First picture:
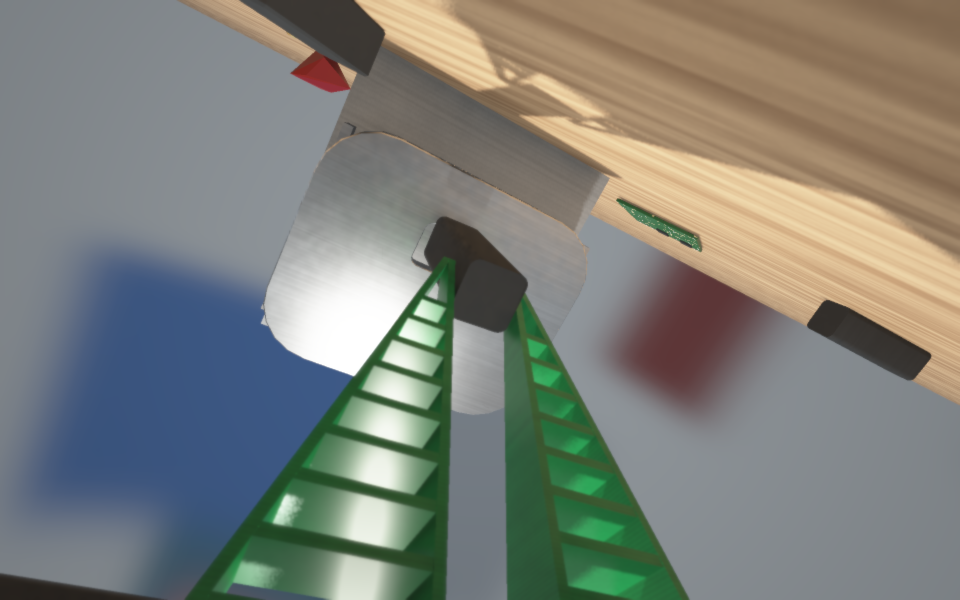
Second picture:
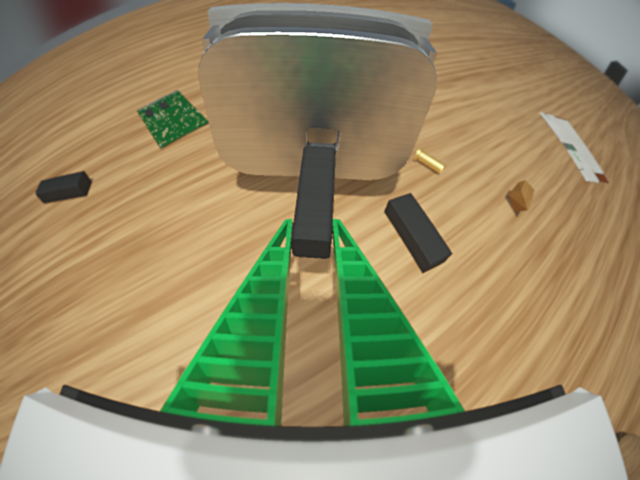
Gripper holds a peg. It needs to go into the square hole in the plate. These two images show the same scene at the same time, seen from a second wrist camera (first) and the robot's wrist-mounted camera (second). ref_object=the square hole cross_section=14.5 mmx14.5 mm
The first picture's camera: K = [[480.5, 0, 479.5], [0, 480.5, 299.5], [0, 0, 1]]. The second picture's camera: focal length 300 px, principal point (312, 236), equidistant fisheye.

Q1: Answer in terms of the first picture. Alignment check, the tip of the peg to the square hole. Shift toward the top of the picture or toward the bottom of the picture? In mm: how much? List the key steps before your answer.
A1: Leading end at (452, 244), square hole at (439, 251)
Gap along the axis ≈ 6.3 mm
Pushed straight in, it lands at (449, 239)
Its miss has a component of 11.1 px toward the top of the picture
Scale that way ≈ 3.11 px/mm
Offset = 11.1 / 3.11 = 3.6 mm
Answer: down, 3.6 mm
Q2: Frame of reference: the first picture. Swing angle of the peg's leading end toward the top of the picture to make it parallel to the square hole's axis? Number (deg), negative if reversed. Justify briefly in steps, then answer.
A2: Leading end at (452, 244)
30 mm back along its center line: (473, 274)
If it were straight, that would be at (467, 272)
The difference has a component of 2.4 px toward the bottom of the picture
At about 3.91 px/mm, that's 2.4 / 3.91 = 0.6 mm
Its tail end leans asin(0.6 / 30) = 1° that way, so its leading end points toward the top of the picture
Answer: -1
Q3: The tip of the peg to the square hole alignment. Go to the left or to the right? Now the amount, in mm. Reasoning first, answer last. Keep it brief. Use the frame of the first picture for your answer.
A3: Leading end at (452, 244), square hole at (439, 251)
Gap along the axis ≈ 6.3 mm
Pushed straight in, it lands at (449, 239)
Its miss has a component of 9.9 px to the right
Scale that way ≈ 3.17 px/mm
Offset = 9.9 / 3.17 = 3.1 mm
Answer: left, 3.1 mm
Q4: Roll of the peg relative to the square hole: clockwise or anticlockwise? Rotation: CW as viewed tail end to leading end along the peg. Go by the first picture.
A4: anticlockwise
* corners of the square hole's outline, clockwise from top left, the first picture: (429, 220), (470, 240), (450, 280), (409, 262)
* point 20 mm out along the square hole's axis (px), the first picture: (447, 269)
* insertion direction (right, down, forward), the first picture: [-0.18, -0.34, 0.92]
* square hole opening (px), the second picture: (322, 141)
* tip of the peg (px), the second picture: (319, 157)
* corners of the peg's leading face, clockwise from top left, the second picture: (303, 145), (336, 147), (334, 169), (303, 167)
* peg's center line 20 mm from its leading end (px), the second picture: (316, 192)
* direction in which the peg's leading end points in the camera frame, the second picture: [0.08, -0.86, 0.50]
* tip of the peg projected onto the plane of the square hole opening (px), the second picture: (319, 148)
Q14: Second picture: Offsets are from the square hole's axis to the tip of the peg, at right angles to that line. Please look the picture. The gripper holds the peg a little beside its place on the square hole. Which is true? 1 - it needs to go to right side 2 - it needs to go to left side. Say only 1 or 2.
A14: 1
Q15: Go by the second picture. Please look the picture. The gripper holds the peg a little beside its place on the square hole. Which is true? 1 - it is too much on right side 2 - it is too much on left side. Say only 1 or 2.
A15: 2
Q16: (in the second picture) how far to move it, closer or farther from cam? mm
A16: closer, 4.5 mm
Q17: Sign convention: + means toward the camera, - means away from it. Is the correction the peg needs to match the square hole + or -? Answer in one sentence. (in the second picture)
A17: The correction is +.
